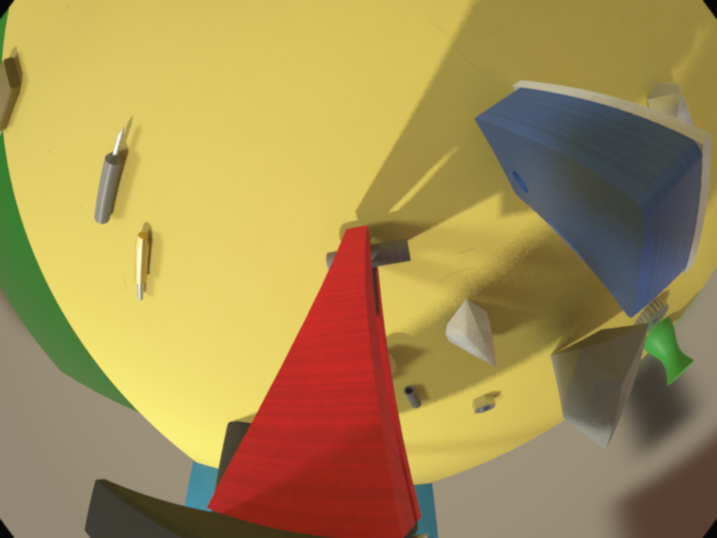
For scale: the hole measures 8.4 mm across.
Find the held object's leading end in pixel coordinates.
x=408, y=249
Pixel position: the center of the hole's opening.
x=520, y=182
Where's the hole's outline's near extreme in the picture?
x=523, y=180
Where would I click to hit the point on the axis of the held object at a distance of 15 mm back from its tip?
x=367, y=256
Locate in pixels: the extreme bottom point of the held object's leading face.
x=410, y=261
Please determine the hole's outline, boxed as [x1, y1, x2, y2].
[512, 171, 528, 193]
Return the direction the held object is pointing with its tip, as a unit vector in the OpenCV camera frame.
[0.97, -0.16, -0.17]
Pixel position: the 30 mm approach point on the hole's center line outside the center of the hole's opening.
x=448, y=232
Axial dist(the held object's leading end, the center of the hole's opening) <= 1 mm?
No
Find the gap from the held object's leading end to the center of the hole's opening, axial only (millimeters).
45
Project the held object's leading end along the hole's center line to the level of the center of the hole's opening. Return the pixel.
x=513, y=176
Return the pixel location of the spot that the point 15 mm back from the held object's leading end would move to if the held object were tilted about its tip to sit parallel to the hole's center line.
x=376, y=271
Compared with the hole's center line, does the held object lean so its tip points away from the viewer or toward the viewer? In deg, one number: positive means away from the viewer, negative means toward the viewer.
+14
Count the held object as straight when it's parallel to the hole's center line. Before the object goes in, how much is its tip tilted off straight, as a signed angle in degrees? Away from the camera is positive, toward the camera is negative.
+14°
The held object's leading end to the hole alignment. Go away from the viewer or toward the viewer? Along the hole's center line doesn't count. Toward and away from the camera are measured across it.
Toward
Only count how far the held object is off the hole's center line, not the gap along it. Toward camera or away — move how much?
3 mm toward the camera.
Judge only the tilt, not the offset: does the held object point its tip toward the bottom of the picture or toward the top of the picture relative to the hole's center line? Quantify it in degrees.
24° down
